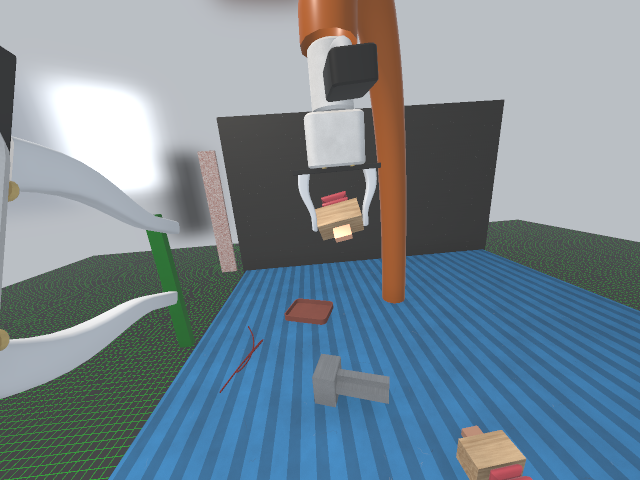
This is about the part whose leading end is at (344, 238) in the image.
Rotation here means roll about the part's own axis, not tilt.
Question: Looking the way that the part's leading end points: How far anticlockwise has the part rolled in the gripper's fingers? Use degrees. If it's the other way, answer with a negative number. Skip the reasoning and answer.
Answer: -14
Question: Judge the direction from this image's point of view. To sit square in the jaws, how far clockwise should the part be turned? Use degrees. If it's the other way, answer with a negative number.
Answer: 14
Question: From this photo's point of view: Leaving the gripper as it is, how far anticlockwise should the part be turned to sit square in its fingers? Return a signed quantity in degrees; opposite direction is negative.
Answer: -14
